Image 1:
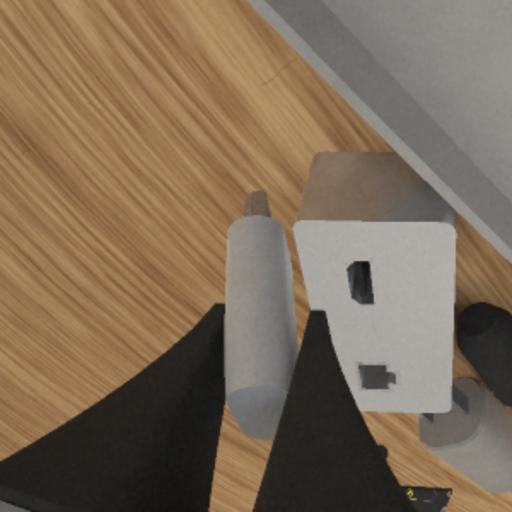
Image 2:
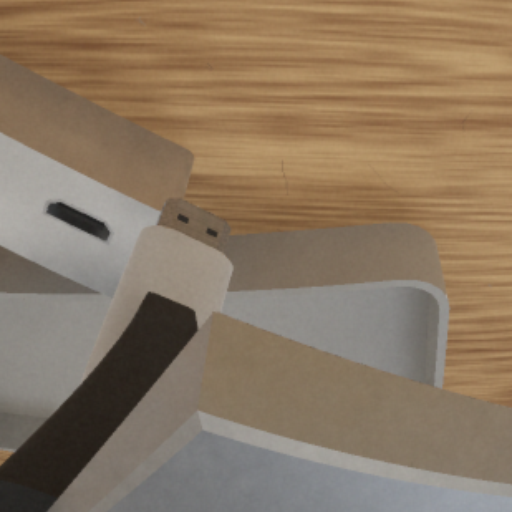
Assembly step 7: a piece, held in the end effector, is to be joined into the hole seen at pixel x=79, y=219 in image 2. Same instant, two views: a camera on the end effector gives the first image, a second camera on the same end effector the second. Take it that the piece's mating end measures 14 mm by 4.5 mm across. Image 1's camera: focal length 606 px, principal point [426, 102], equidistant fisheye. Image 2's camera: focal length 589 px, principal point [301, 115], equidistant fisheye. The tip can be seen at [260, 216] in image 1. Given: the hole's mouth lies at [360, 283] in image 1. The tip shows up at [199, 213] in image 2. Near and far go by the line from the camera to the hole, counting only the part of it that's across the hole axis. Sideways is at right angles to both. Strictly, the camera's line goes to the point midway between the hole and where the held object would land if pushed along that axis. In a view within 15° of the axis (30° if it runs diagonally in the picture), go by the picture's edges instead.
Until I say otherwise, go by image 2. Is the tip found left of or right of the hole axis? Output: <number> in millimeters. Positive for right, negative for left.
+23.0
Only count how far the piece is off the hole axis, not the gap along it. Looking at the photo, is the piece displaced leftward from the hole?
No
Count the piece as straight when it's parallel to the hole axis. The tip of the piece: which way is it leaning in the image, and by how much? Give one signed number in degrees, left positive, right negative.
-3°
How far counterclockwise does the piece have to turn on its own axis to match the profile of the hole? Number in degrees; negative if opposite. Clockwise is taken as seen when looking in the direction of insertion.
0
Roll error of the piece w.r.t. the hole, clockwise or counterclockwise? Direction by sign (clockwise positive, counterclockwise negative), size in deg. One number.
0
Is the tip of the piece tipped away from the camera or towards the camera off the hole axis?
towards
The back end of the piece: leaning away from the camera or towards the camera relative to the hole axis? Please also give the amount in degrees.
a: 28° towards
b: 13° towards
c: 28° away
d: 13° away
d
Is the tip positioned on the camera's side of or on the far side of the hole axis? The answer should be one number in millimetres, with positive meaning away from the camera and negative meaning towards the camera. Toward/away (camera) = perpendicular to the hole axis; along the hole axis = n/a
-15.9
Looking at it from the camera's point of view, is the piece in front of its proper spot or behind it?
front
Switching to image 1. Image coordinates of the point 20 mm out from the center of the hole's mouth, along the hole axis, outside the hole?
[350, 358]
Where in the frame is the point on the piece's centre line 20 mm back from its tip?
[261, 293]
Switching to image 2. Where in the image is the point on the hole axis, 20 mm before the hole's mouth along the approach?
[48, 288]
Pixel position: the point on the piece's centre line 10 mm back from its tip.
[185, 254]
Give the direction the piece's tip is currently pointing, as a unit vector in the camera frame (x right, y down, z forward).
[0.17, -0.67, 0.73]
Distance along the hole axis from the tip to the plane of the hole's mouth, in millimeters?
1.8 mm
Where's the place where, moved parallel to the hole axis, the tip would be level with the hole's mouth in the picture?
[200, 207]
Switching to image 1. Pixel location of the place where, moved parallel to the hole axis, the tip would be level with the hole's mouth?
[262, 210]
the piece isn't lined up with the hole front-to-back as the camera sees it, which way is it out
forward, toward the camera
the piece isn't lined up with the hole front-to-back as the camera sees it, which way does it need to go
back, away from the camera
